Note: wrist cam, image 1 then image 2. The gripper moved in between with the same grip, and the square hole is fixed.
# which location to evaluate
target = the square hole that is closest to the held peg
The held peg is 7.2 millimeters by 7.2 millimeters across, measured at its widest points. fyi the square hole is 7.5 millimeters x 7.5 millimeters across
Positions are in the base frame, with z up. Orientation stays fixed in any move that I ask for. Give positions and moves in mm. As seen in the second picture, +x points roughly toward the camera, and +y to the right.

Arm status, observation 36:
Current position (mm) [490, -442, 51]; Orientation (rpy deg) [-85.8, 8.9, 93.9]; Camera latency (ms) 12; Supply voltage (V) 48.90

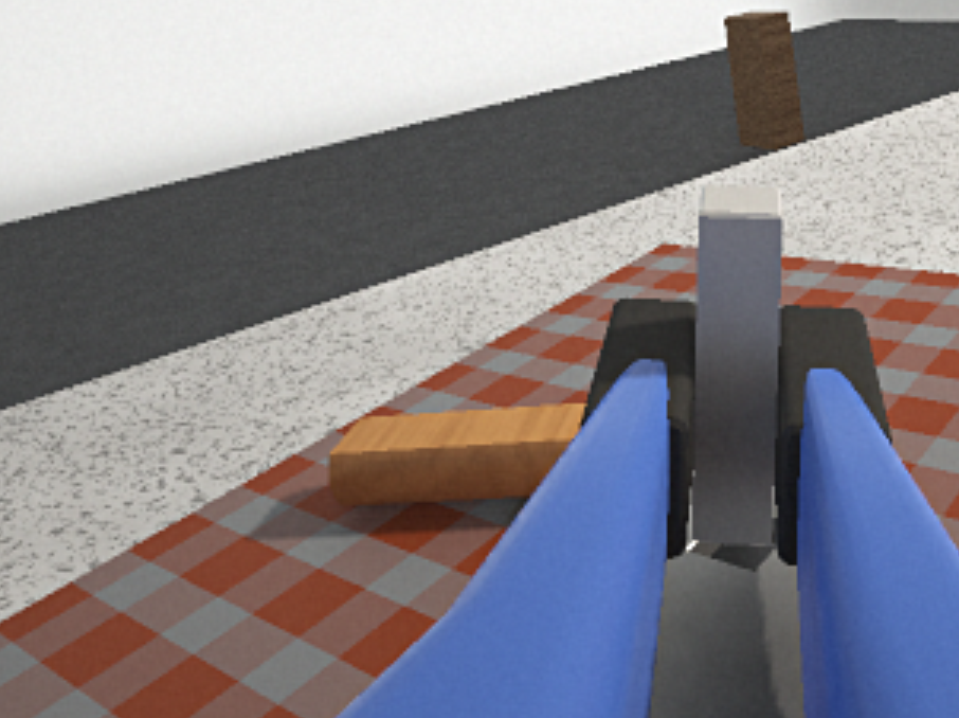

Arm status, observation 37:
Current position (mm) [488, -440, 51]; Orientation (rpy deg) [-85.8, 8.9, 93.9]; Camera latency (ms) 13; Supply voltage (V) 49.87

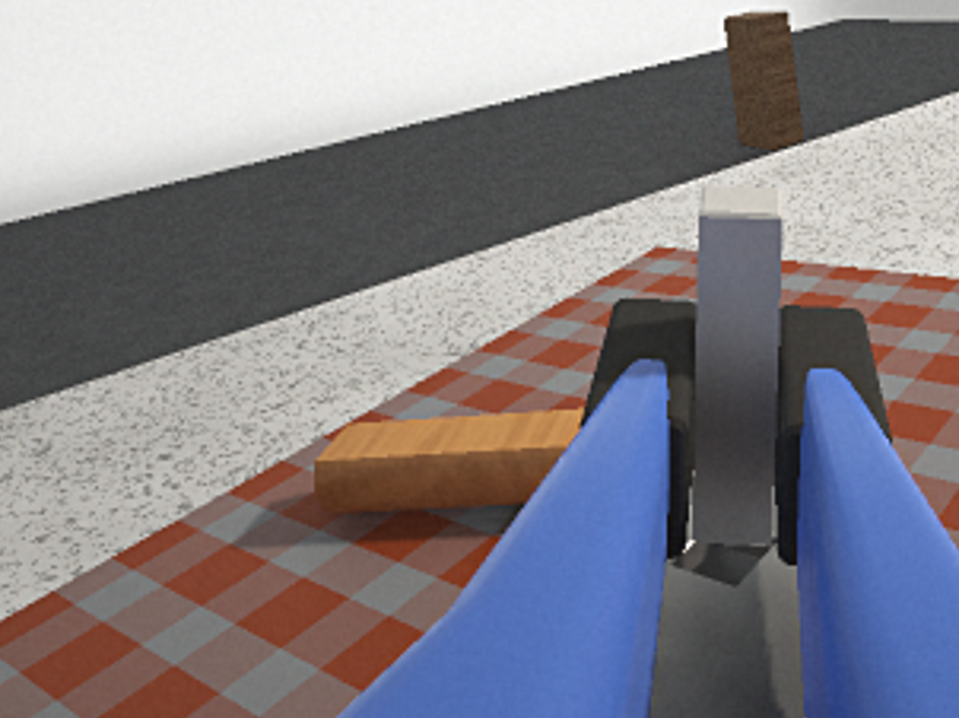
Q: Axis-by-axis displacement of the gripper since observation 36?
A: [-2, 2, 0]
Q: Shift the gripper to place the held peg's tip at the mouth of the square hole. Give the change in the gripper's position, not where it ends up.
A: [-2, -1, -4]
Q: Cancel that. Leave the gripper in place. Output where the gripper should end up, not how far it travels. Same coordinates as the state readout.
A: [488, -440, 51]
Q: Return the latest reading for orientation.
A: [-85.8, 8.9, 93.9]
